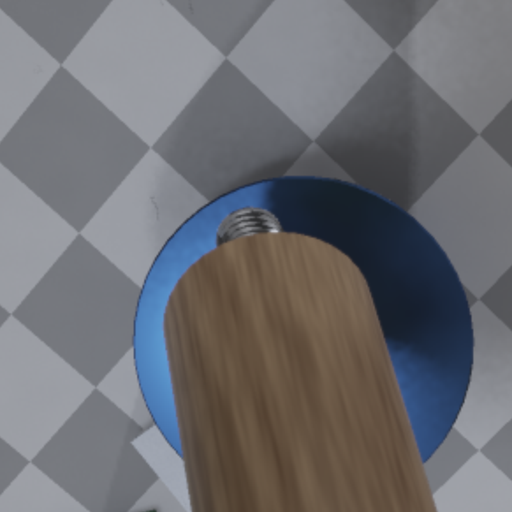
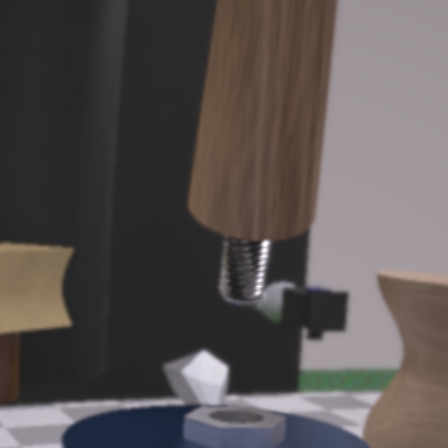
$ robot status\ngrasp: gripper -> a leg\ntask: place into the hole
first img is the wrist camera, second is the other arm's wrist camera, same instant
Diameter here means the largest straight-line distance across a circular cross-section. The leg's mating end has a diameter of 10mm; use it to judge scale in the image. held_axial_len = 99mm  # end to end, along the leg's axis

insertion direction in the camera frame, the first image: [0.03, -0.23, 0.97]

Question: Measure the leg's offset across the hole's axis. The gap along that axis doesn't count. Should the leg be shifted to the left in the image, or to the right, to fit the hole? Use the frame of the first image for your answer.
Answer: It should be shifted to the right.

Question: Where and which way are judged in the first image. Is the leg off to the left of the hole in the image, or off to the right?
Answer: It's off to the left.
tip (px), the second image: [241, 292]
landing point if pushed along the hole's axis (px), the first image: [267, 227]
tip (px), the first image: [249, 236]
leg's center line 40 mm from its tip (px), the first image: [292, 422]

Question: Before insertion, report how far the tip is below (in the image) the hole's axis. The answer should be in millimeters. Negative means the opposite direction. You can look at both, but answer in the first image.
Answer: -21

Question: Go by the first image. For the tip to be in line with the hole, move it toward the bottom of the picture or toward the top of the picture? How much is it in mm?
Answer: down, 21 mm
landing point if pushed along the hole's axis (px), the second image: [235, 393]
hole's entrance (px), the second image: [236, 416]
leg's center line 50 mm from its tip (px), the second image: [268, 81]

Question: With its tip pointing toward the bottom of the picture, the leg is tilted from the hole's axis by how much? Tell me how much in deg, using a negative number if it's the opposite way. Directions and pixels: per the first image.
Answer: -26
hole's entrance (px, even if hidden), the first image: [318, 347]
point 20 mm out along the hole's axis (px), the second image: [242, 317]
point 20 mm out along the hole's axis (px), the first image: [310, 372]

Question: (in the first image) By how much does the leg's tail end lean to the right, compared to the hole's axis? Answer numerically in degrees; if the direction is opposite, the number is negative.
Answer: 13

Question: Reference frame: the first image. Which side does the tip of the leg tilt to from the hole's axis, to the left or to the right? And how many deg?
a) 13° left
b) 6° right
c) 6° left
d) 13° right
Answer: a

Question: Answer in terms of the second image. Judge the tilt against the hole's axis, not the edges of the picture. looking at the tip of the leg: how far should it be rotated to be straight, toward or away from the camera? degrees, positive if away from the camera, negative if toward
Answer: -30°

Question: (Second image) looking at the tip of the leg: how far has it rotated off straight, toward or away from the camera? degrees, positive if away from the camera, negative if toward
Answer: +30°
